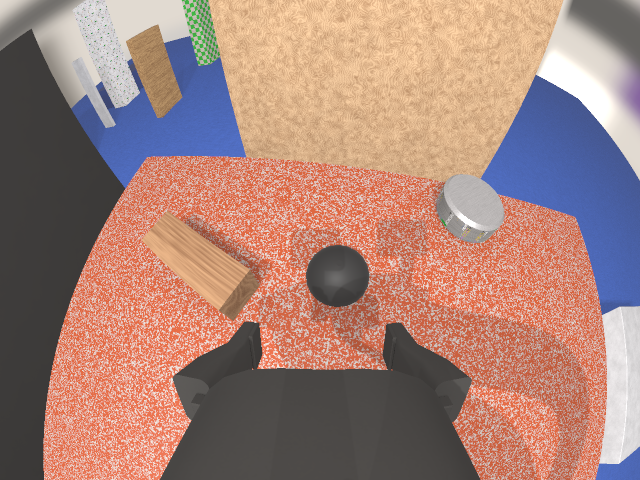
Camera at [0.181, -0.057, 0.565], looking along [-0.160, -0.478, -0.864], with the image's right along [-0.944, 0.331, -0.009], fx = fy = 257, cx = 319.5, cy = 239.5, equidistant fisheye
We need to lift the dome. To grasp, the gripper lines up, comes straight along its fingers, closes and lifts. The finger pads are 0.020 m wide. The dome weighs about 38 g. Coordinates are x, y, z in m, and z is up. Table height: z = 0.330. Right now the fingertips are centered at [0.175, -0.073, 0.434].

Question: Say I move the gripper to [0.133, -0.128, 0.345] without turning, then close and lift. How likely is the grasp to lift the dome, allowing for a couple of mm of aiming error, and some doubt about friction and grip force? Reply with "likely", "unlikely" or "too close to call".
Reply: unlikely
